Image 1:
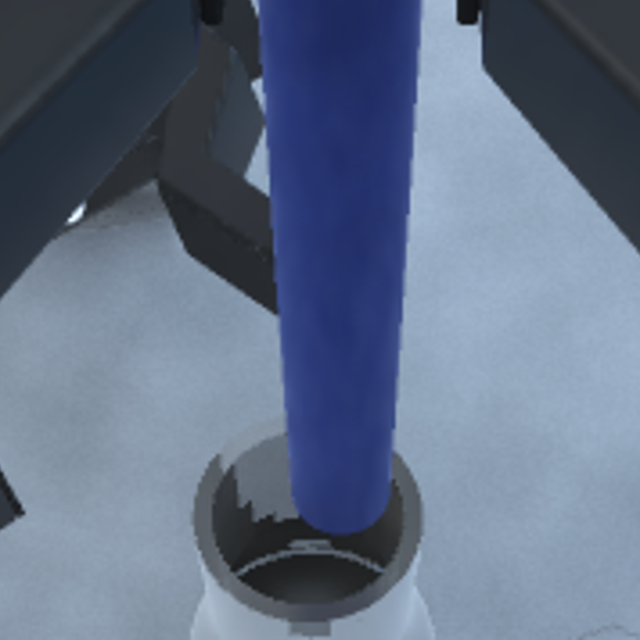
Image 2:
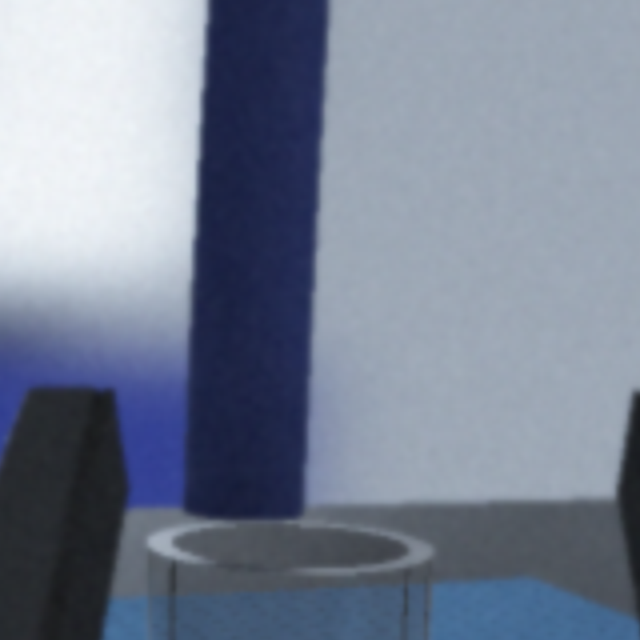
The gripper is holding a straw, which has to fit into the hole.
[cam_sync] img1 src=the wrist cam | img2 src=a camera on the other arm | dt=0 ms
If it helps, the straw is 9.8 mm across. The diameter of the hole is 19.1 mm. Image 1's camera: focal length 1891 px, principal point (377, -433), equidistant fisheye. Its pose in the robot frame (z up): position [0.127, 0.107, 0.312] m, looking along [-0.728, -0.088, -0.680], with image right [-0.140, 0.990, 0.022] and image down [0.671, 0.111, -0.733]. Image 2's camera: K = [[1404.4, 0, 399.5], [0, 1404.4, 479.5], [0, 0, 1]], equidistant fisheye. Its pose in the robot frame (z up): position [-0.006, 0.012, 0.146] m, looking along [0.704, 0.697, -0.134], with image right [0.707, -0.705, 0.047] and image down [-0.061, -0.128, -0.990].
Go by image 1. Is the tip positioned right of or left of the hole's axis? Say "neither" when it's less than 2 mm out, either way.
right
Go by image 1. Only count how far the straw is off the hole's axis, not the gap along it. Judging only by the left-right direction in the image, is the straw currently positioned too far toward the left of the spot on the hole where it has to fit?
No
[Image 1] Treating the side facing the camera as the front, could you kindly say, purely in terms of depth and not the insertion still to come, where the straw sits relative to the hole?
Behind it
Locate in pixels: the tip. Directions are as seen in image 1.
(340, 489)
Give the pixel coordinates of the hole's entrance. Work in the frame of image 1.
(307, 516)
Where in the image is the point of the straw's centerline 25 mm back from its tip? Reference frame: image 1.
(340, 399)
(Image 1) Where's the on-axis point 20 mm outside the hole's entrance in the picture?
(305, 449)
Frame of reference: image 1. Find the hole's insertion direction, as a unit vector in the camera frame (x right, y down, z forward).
[-0.02, 0.73, 0.68]
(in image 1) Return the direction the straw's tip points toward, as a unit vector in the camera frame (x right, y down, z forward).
[-0.02, 0.73, 0.68]
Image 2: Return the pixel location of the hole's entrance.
(290, 544)
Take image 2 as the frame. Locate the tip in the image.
(243, 511)
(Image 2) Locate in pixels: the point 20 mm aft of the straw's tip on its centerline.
(254, 260)
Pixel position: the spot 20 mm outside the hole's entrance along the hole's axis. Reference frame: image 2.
(300, 292)
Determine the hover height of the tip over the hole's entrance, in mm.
2.4 mm
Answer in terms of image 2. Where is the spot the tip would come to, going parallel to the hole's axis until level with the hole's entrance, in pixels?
(242, 541)
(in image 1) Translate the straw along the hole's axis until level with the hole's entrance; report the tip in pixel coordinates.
(340, 497)
